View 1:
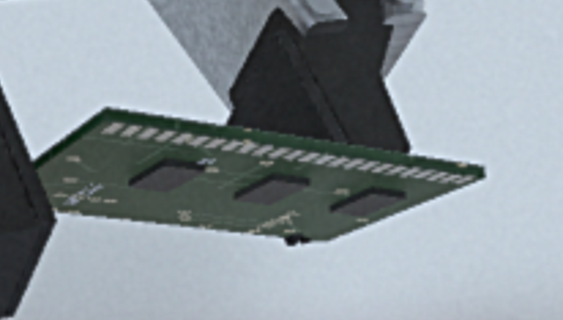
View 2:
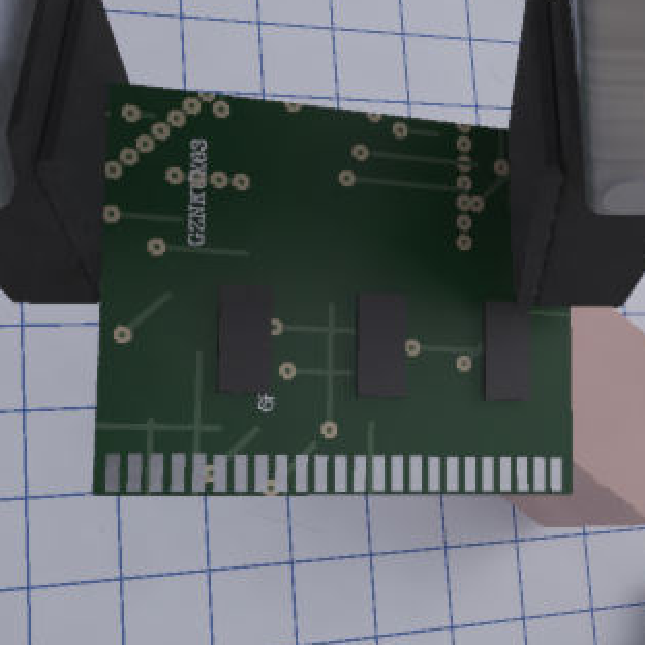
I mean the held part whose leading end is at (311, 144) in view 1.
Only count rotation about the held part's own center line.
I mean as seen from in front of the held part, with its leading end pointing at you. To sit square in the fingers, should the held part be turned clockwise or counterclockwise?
counterclockwise
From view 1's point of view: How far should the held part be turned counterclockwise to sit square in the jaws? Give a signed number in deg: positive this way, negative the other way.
18
